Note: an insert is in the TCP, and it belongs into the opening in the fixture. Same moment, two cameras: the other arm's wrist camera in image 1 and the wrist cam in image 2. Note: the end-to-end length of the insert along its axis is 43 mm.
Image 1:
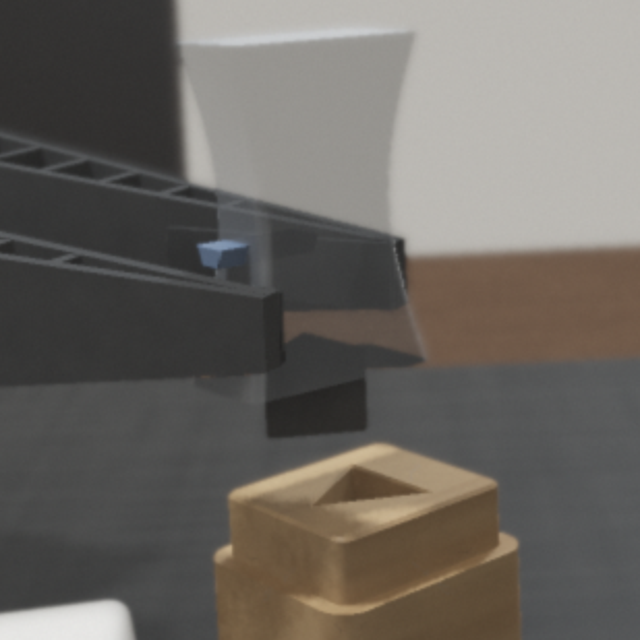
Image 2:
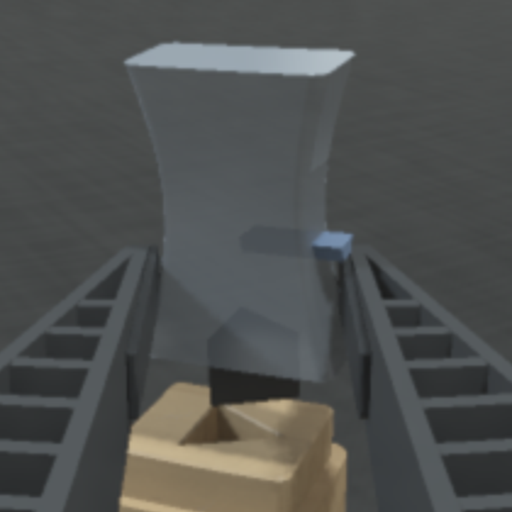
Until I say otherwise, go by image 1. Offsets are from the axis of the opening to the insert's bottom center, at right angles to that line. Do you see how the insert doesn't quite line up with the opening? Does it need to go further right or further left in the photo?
It needs to go further right.
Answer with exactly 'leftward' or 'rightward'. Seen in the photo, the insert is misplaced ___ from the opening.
leftward
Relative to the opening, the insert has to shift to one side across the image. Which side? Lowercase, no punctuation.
right
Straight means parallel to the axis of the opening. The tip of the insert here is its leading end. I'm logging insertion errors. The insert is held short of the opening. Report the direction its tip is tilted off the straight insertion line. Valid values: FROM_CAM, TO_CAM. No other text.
TO_CAM
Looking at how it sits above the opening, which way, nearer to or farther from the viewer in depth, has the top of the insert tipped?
Away from the viewer
